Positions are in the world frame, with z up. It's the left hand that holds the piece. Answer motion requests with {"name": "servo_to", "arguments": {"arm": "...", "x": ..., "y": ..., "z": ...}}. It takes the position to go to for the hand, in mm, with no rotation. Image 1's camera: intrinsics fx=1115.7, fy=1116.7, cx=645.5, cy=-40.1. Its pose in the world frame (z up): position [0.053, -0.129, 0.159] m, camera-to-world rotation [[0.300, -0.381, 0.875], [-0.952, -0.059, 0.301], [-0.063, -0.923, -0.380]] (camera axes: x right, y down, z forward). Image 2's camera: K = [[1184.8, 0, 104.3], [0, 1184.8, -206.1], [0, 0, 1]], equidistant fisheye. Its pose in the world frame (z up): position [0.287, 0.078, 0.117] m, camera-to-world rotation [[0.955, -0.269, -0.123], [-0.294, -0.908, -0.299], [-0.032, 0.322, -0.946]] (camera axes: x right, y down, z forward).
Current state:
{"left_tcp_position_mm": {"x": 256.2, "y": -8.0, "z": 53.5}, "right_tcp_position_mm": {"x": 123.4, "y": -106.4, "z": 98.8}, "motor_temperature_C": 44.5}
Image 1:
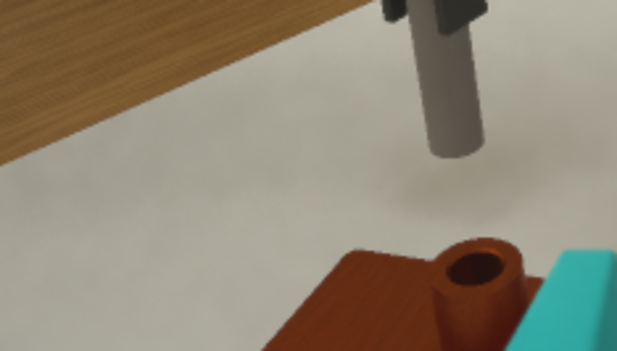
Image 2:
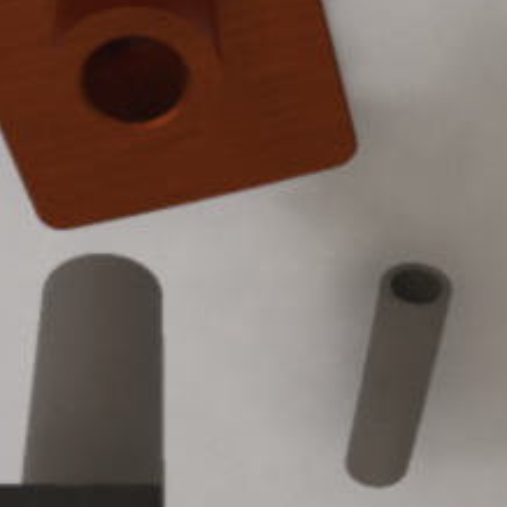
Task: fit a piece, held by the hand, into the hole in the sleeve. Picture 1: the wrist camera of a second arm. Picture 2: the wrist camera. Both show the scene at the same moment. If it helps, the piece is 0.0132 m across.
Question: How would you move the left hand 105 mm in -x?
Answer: {"name": "servo_to", "arguments": {"arm": "left", "x": 151.2, "y": -8.0, "z": 53.5}}
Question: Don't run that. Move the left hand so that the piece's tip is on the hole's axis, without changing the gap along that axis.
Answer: {"name": "servo_to", "arguments": {"arm": "left", "x": 260.0, "y": -5.9, "z": 53.5}}
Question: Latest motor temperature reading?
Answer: 44.5 C
